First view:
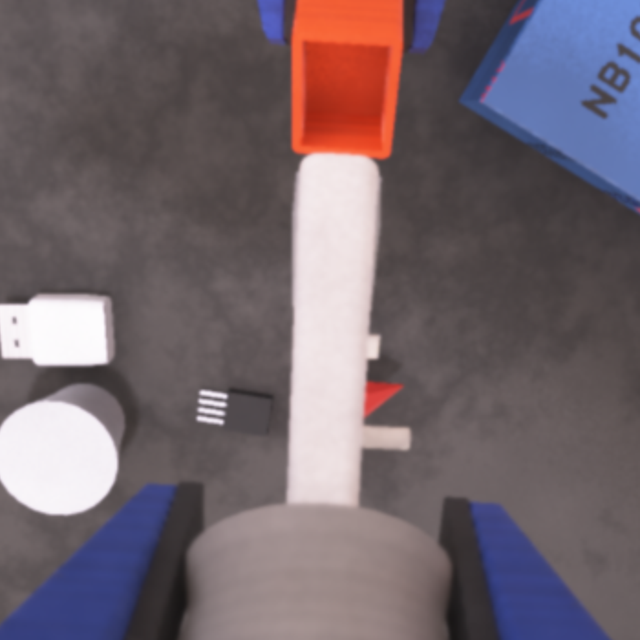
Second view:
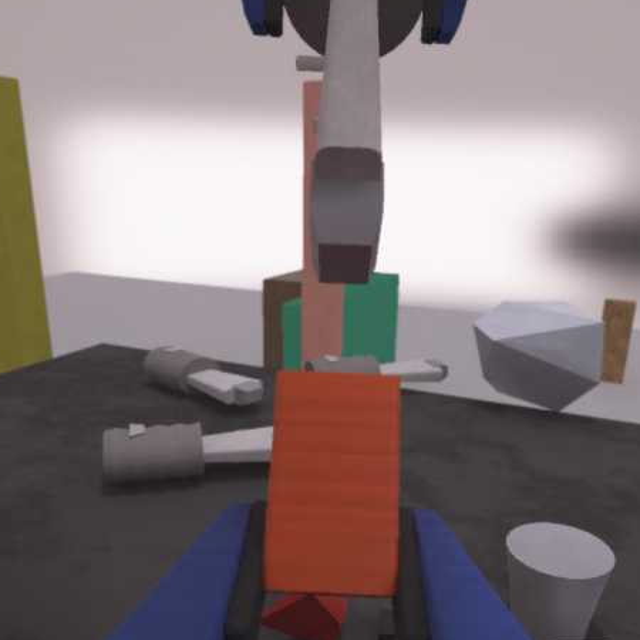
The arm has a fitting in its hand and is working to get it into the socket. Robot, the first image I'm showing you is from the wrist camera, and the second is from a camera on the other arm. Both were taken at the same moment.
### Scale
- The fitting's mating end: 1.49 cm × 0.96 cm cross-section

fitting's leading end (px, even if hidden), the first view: (337,199)
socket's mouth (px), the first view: (344,99)
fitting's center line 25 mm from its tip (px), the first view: (329,362)
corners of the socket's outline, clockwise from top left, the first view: (302,40), (392,46), (381,151), (301,146)
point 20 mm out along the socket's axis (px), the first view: (337,198)
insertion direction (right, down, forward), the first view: [0.04, -0.80, 0.60]
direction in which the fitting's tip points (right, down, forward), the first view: [0.03, -0.80, 0.60]
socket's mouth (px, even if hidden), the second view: (337,398)
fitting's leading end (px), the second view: (344,265)
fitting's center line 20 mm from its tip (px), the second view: (348,142)
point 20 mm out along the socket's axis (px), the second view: (344,258)
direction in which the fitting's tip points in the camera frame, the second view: [-0.03, 0.96, -0.29]
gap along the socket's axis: 19.3 mm
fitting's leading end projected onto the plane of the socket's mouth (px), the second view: (338,400)
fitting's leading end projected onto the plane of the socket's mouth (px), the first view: (343,103)

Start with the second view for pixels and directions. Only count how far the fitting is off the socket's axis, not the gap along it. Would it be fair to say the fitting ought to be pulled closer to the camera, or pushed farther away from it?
pulled

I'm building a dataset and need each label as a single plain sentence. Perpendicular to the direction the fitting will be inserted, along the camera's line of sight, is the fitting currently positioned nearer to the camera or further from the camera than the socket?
It is positioned further from the camera.

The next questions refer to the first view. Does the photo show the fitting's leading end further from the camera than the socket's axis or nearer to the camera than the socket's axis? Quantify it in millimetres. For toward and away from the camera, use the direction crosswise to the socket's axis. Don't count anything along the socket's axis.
further, 0.8 mm
